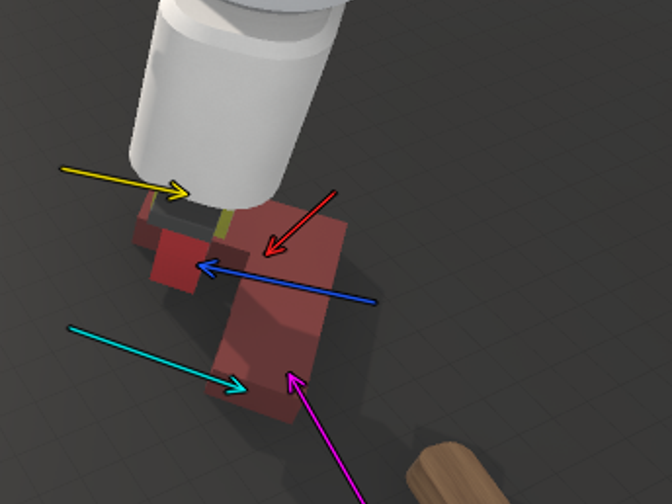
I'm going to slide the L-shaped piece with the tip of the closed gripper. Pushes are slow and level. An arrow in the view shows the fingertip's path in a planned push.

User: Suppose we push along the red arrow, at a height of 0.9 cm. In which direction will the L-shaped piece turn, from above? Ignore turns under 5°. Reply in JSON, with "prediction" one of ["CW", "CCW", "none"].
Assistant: {"prediction": "none"}
